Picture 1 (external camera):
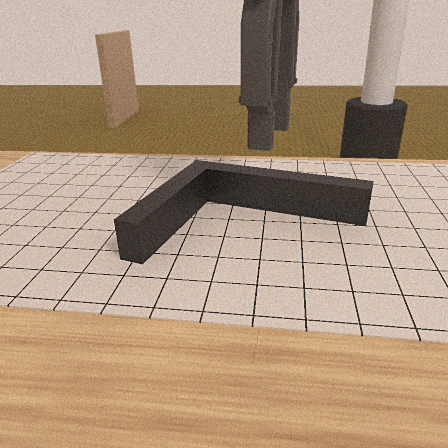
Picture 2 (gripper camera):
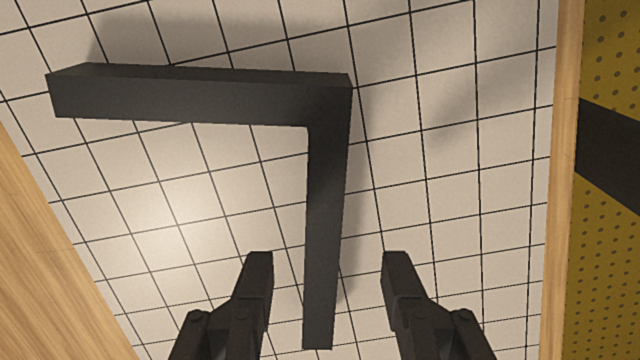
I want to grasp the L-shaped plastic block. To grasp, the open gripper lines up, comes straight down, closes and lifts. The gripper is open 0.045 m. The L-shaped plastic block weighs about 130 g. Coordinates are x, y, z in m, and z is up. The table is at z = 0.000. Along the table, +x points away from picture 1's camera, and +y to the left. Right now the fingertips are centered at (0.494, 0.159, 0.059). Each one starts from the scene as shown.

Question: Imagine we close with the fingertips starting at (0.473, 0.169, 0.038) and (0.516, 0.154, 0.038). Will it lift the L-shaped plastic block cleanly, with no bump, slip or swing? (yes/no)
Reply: no

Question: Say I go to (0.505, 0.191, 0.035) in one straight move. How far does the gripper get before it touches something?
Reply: All the way

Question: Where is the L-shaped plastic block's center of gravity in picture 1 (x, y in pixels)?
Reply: (232, 197)

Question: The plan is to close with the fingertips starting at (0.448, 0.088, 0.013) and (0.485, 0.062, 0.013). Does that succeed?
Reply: No

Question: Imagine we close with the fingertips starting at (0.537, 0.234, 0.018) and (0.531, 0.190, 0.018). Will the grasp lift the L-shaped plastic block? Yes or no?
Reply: No

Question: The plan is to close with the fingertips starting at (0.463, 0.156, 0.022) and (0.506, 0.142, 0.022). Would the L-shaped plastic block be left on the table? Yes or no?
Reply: No
